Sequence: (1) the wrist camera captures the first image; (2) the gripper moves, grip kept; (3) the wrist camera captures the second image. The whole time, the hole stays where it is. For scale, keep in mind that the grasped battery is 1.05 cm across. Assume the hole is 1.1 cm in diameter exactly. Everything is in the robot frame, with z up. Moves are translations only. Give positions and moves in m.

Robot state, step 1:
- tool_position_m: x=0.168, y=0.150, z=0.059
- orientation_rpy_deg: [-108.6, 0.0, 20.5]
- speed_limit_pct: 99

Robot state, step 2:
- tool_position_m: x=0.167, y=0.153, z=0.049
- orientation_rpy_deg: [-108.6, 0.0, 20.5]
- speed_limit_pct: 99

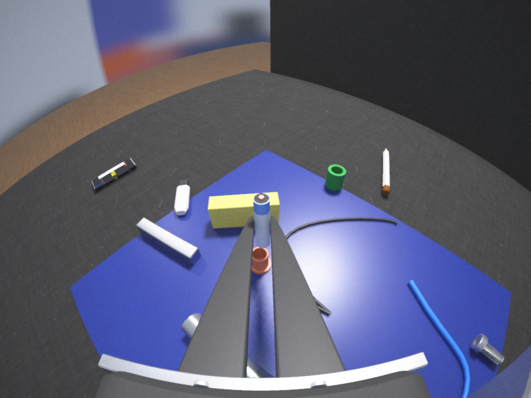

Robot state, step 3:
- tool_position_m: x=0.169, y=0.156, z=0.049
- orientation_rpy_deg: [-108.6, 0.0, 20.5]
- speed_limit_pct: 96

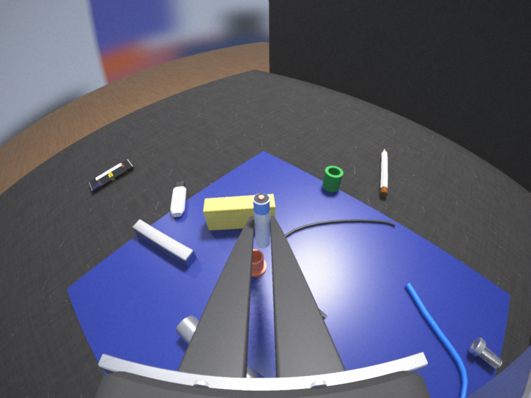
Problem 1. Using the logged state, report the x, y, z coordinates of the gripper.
x=0.169, y=0.156, z=0.049

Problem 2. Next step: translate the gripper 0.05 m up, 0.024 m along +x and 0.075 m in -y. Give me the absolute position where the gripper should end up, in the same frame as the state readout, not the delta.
x=0.193, y=0.081, z=0.099
